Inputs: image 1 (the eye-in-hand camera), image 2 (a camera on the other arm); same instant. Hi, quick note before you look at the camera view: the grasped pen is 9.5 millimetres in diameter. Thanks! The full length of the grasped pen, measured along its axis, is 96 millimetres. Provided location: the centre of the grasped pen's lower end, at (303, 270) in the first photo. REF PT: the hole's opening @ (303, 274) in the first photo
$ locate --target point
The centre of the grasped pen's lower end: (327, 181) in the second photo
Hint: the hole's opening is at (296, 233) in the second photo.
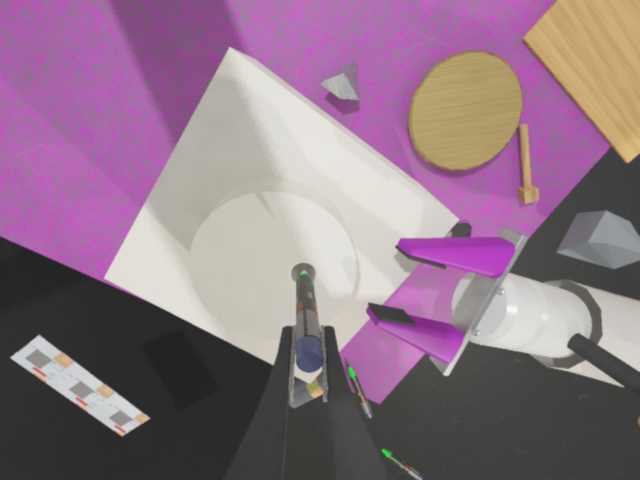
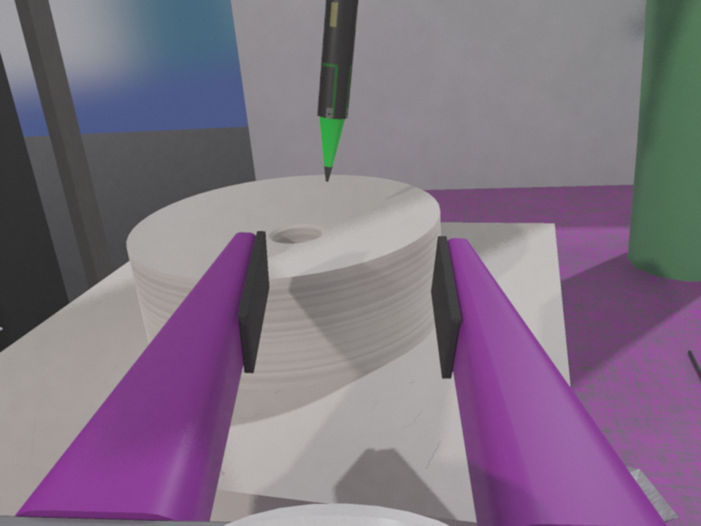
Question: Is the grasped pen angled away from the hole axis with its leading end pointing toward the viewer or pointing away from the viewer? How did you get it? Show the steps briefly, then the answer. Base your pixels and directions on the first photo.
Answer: If it were straight, the grasped pen would be seen about 28° from end-on
It's seen about 18° from end-on
Its rear end leans 28 - 18 = 10° toward the viewer, so its leading end points away from the viewer
Answer: away

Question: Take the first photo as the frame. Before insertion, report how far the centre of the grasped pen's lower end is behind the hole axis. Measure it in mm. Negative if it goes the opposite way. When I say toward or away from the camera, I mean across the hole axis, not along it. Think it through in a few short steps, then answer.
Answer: The first photo: leading end at (303, 270), hole at (303, 274)
The second photo: leading end at (327, 181), hole at (296, 233)
Let g be the gap along the axis, d the offset away from the first photo's camera, and s the offset to the right in the first photo
s ≈ 0.4 mm
In the first photo it looks -2.7 mm out along the axis: 0.49 g + 0.87 d = -2.7
In the second photo it looks 15.2 mm out along the axis: 0.94 g - 0.07 d - 0.33 s = 15.2
Solving: g = 15.4 mm, d = -11.8 mm
Answer: -11.8
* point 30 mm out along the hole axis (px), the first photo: (302, 300)
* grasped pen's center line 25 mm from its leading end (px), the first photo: (304, 285)
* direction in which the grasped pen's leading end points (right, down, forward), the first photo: [-0.06, -0.24, 0.97]
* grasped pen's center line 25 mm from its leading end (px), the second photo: (333, 101)
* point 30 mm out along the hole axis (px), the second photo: (285, 141)
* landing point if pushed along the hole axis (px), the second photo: (331, 227)
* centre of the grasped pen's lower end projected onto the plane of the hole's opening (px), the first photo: (304, 258)
